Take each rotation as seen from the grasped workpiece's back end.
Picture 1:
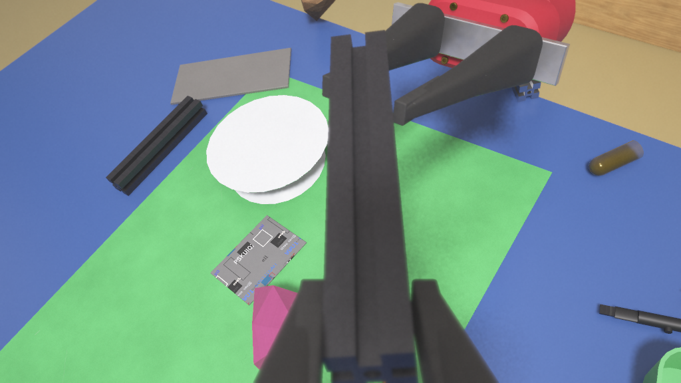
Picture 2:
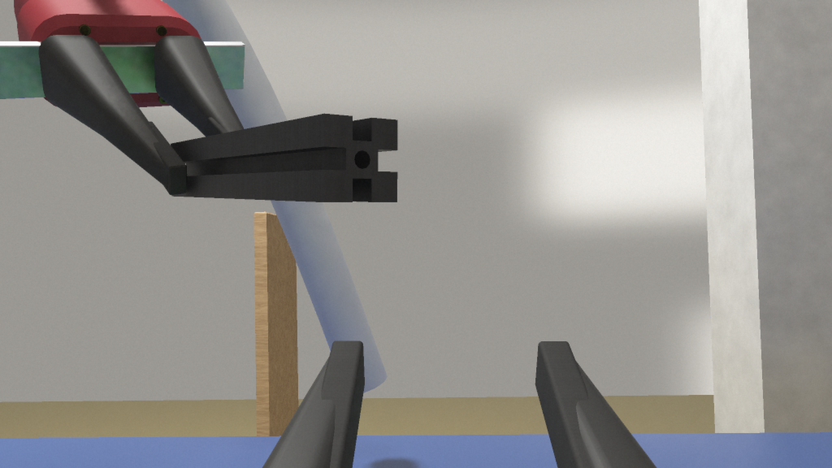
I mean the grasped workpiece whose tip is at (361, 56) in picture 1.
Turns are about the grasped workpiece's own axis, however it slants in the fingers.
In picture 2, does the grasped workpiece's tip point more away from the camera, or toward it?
Toward
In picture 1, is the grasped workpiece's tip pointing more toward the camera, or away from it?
Away
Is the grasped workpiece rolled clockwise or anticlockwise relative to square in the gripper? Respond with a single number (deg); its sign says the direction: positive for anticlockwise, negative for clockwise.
8
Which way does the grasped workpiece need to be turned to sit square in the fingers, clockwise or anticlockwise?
Clockwise
